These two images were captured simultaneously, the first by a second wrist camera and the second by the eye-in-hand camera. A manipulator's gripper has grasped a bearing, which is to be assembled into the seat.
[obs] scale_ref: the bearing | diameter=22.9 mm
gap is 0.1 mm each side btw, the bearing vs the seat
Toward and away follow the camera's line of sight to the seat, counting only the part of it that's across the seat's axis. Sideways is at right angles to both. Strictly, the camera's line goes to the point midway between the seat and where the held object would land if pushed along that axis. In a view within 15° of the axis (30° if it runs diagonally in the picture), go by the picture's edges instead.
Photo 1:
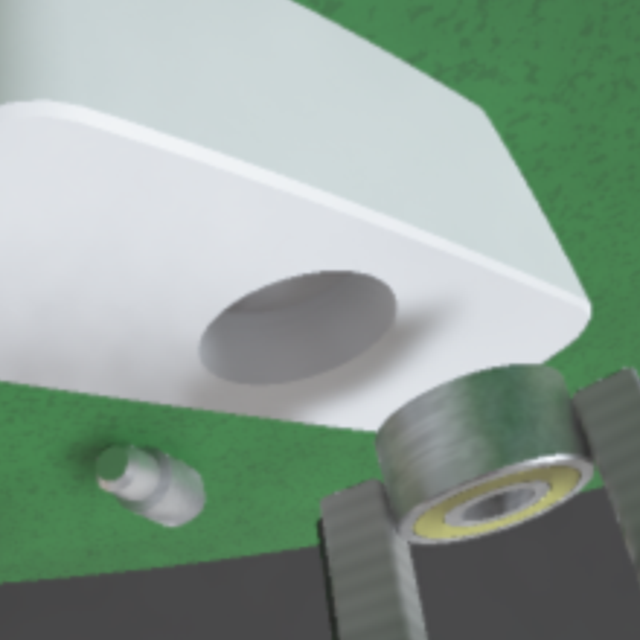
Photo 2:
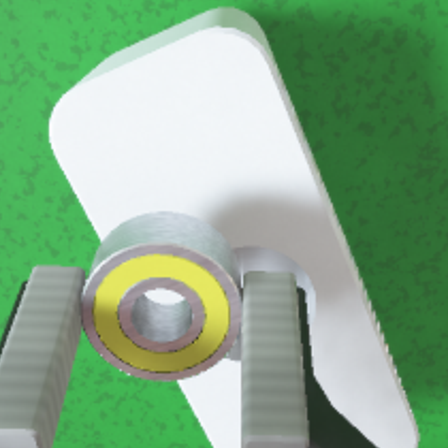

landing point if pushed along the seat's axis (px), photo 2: (173, 246)
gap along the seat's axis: 13.1 mm
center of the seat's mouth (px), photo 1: (299, 333)
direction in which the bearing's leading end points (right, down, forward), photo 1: [-0.10, -0.82, 0.56]
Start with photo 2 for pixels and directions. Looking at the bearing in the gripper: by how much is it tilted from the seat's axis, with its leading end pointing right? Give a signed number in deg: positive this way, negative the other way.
-2
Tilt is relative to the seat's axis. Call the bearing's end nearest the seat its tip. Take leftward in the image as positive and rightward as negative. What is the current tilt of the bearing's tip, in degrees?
2°
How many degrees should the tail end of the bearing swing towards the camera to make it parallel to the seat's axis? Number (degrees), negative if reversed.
+3
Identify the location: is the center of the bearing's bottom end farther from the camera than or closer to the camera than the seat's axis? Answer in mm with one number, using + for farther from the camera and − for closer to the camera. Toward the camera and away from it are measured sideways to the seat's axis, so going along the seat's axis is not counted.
-10.3
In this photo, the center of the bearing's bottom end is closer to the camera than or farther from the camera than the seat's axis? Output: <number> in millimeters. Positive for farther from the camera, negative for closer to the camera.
-10.3
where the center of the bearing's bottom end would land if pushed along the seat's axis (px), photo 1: (434, 321)
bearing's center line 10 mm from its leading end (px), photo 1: (495, 499)
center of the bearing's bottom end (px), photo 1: (470, 417)
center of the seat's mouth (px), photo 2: (250, 306)
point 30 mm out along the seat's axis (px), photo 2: (253, 407)
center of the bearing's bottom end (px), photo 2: (166, 279)
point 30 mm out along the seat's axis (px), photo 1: (371, 593)
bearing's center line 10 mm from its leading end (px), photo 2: (162, 313)
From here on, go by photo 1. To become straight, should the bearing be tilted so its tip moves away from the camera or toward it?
It should be tilted so its tip moves toward the camera.
